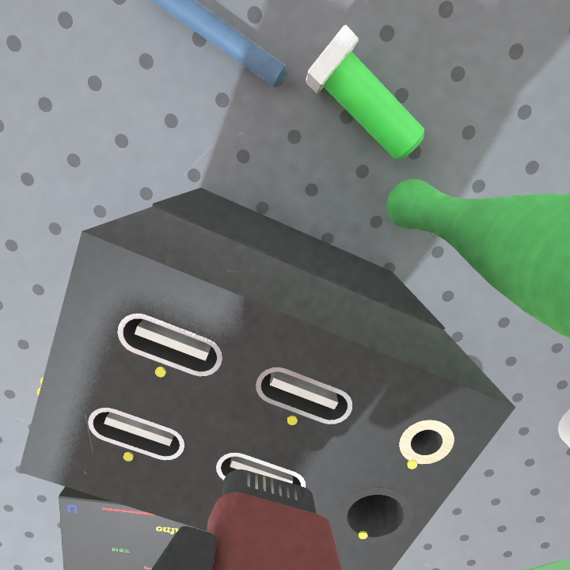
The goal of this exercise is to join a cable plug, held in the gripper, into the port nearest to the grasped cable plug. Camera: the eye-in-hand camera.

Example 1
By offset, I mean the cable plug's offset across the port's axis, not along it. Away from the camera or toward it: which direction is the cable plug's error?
Toward the camera.
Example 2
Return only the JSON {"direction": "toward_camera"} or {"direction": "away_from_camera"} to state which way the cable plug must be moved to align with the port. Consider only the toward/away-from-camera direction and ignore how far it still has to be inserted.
{"direction": "away_from_camera"}
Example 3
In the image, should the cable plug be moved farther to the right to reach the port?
No
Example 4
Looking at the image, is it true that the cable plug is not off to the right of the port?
No
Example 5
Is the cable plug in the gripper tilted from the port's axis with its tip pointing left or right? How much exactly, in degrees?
Left, 5 degrees
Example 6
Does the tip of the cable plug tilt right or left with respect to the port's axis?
Left
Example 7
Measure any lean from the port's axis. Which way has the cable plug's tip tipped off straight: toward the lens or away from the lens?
Away from the lens, by 4°.
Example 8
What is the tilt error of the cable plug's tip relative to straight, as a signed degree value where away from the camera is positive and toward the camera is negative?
+4°
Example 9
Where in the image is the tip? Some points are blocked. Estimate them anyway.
[268, 490]
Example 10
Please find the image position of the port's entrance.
[261, 477]
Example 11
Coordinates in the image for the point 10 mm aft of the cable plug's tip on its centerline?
[271, 539]
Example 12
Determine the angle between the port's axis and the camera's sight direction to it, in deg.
46 degrees
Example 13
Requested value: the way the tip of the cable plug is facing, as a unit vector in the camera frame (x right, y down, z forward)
[-0.09, -0.26, 0.96]
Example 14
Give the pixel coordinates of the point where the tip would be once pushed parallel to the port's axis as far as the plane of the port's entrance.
[270, 454]
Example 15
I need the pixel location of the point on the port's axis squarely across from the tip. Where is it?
[258, 514]
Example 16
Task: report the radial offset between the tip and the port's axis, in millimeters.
6 mm
